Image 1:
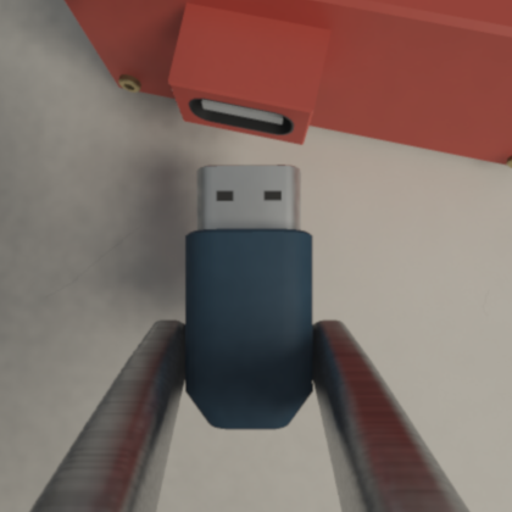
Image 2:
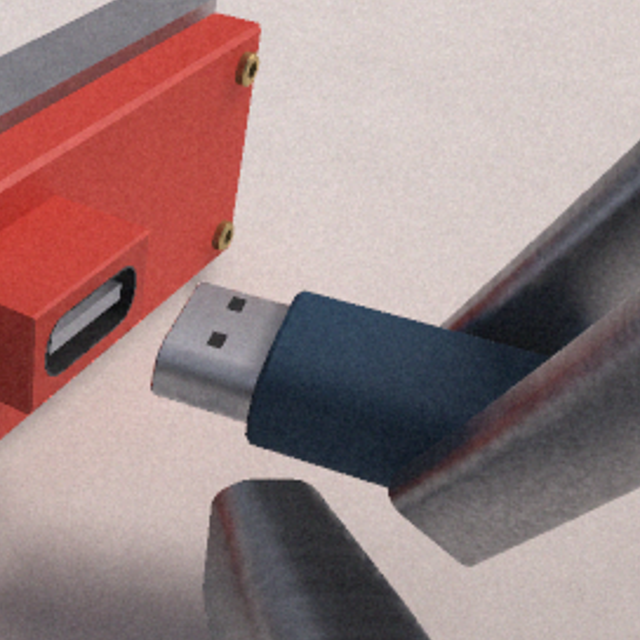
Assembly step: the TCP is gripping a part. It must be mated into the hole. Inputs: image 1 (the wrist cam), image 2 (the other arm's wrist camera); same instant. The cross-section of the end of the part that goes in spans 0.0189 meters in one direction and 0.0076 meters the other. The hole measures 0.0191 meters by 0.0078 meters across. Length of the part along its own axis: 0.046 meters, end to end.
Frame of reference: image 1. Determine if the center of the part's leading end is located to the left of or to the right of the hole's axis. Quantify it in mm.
4 mm right
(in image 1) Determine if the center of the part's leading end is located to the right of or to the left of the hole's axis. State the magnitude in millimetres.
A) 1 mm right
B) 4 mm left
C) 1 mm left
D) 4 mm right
D
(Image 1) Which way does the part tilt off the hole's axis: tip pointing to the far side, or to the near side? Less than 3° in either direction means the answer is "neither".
neither
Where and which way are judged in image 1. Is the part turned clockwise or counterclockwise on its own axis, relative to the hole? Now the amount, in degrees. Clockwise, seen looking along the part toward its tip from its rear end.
1° clockwise
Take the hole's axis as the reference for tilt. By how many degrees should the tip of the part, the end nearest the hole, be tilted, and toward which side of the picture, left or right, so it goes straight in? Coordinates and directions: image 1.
13° to the right
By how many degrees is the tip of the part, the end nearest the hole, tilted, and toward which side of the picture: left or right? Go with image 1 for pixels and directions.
13° to the left
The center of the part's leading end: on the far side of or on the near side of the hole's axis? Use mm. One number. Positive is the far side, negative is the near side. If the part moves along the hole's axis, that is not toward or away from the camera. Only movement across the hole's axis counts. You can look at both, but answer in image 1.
0
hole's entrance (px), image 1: (241, 117)
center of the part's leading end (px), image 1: (248, 171)
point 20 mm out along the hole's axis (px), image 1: (217, 222)
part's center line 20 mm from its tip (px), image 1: (248, 280)
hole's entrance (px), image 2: (92, 320)
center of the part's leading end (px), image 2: (176, 335)
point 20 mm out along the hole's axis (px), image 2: (242, 381)
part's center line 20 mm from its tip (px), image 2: (346, 385)
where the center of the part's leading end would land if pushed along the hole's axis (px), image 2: (108, 307)
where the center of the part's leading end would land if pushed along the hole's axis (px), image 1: (259, 121)
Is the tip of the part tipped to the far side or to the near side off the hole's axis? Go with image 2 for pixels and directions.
near side
